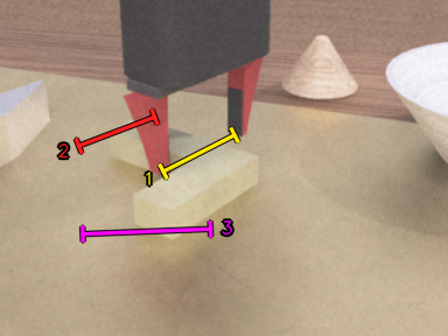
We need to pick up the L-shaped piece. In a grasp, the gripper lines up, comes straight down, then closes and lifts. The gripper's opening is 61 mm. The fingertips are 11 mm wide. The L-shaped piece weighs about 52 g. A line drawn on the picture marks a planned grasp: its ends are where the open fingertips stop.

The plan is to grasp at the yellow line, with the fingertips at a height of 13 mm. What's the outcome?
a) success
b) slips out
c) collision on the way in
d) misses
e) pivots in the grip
a
